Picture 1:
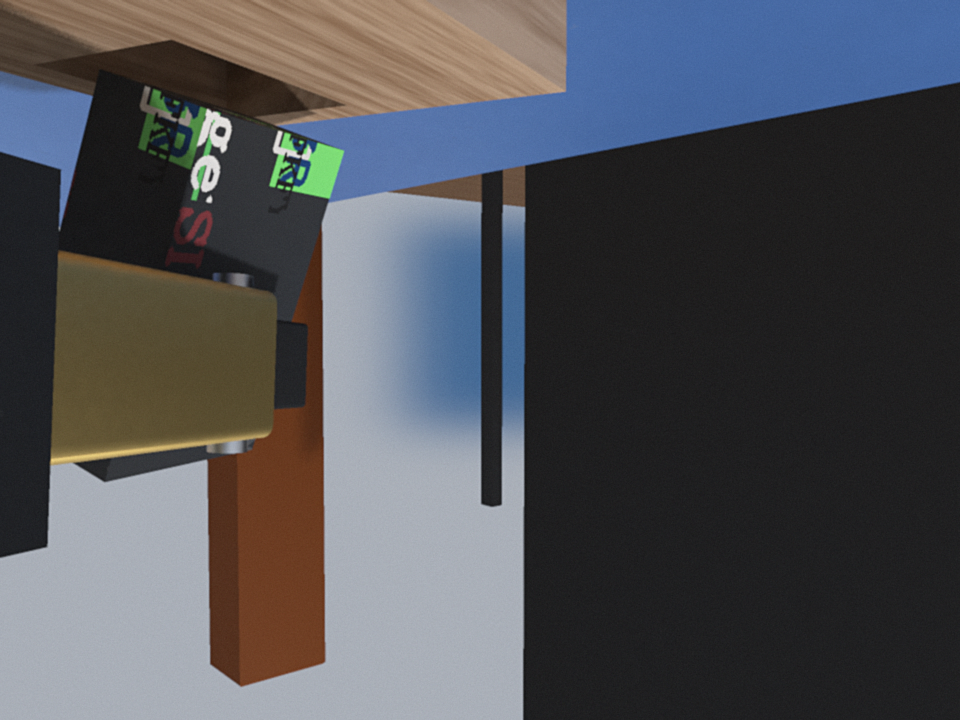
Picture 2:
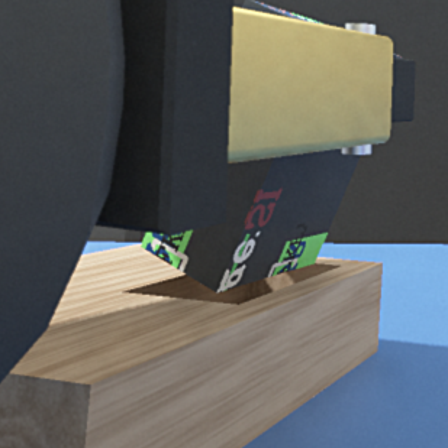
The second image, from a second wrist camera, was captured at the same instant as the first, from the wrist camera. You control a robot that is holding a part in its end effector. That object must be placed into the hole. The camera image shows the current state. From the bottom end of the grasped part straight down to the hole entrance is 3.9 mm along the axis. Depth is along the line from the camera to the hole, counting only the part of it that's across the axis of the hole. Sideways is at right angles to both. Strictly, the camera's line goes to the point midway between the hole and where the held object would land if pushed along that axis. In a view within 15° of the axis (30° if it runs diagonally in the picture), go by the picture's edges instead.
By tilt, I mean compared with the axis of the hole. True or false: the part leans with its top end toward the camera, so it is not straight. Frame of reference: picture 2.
True
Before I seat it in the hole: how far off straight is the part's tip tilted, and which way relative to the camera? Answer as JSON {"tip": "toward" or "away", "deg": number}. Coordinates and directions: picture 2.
{"tip": "away", "deg": 13}
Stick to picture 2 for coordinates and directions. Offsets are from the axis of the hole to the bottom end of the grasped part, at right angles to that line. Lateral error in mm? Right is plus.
-2.1 mm
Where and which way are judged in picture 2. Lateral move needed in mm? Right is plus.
2.1 mm
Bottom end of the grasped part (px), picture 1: (232, 113)
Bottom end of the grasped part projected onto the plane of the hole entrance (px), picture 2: (234, 274)
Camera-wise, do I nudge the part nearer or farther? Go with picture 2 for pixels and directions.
nearer
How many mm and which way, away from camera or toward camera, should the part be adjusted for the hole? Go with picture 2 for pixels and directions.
3.7 mm toward the camera.
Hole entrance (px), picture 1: (203, 86)
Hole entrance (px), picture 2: (244, 277)
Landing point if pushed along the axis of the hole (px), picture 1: (232, 86)
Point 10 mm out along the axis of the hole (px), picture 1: (204, 153)
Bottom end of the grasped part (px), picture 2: (235, 256)
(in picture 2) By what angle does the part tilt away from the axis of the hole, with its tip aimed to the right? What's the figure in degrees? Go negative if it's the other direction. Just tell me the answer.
-17
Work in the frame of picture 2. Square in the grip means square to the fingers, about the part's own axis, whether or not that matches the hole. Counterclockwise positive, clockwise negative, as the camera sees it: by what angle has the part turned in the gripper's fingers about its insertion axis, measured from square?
5°
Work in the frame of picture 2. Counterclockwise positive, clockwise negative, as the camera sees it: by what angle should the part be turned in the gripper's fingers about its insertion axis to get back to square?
-5°
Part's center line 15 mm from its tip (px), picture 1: (205, 208)
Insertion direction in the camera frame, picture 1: [0.00, -1.00, -0.05]
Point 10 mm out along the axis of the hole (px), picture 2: (248, 230)
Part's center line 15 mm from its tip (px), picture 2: (262, 193)
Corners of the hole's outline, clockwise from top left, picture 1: (33, 64), (171, 39), (347, 105), (226, 120)
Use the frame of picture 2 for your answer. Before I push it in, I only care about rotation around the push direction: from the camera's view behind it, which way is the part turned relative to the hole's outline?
Clockwise
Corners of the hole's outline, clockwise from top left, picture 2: (120, 292), (248, 257), (342, 265), (239, 304)
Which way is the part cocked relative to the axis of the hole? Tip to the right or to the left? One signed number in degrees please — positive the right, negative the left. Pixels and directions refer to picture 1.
16
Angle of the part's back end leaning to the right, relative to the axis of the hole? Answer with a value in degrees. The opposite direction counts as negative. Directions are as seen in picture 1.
-16
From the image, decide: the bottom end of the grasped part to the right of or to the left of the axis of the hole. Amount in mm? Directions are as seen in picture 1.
4.1 mm right
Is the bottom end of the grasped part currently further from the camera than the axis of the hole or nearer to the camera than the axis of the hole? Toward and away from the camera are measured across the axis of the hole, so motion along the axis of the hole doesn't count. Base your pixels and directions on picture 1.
Nearer
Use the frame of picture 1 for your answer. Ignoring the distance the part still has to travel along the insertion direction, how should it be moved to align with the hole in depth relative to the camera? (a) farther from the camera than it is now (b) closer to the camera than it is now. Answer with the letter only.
a
